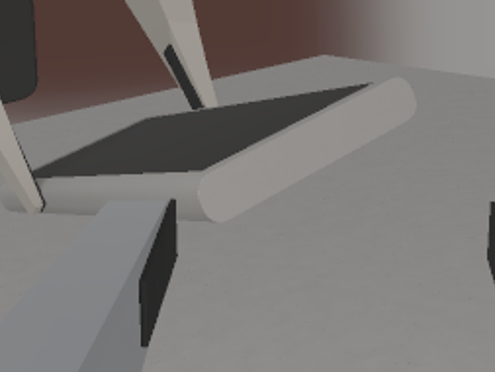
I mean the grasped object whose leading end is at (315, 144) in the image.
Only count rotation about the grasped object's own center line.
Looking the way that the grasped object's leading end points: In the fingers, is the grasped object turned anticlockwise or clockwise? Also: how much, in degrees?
clockwise, 8 degrees

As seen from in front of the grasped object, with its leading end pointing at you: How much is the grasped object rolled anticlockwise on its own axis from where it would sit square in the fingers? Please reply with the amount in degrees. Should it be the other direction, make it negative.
8

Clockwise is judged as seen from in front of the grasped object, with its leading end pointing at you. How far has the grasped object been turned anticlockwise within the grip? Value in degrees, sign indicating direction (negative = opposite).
8
